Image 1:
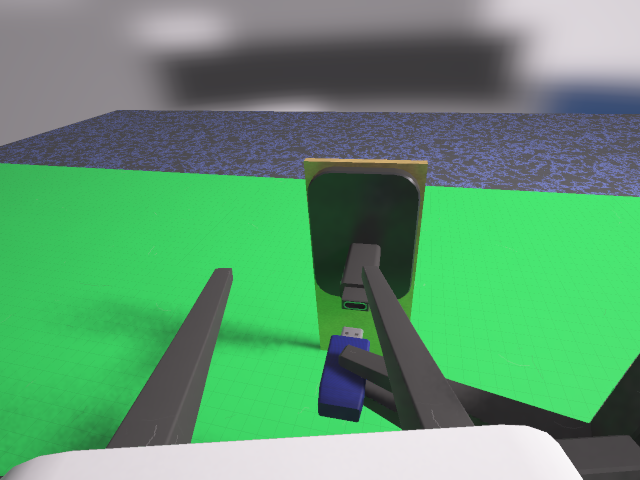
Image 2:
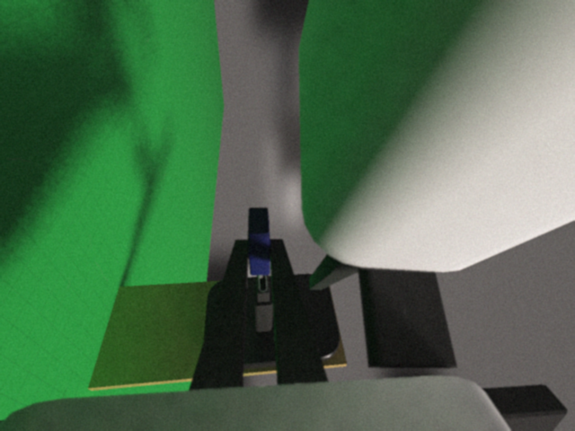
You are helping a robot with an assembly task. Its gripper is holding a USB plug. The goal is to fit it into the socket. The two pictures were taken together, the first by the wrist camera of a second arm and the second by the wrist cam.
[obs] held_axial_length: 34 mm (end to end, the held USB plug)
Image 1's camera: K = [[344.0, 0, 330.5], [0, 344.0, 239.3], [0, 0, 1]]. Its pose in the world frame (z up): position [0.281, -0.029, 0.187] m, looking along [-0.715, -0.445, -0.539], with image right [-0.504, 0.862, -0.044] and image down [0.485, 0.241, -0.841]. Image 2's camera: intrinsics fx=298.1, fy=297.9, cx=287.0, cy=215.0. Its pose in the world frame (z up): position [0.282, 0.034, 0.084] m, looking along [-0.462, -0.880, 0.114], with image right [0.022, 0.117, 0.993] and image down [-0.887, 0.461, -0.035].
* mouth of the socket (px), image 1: [355, 305]
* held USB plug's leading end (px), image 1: [352, 329]
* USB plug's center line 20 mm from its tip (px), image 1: [345, 374]
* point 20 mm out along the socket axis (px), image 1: [348, 344]
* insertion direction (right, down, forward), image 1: [0.18, -0.54, 0.82]
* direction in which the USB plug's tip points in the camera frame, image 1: [0.18, -0.55, 0.82]
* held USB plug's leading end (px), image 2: [260, 270]
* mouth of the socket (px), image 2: [262, 282]
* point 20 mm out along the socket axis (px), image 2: [262, 258]
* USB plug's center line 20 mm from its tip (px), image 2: [259, 242]
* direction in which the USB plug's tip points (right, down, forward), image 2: [-0.05, 0.68, 0.73]
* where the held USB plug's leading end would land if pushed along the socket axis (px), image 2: [260, 283]
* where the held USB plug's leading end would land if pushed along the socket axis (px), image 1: [356, 308]

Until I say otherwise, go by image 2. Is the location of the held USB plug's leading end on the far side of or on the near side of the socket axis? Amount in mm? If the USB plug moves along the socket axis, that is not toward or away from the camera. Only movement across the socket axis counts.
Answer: 0.6 mm to the near side

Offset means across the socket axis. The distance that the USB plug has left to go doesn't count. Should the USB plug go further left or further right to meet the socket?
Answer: right

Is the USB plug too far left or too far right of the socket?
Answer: left

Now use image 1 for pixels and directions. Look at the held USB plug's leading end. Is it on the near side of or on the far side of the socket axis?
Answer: far side

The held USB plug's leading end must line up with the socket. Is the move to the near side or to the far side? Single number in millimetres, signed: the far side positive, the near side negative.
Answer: -1.2

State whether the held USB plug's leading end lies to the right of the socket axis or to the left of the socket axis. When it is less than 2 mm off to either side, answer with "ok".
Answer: ok

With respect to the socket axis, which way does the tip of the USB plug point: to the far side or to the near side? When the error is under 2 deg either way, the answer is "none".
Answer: none
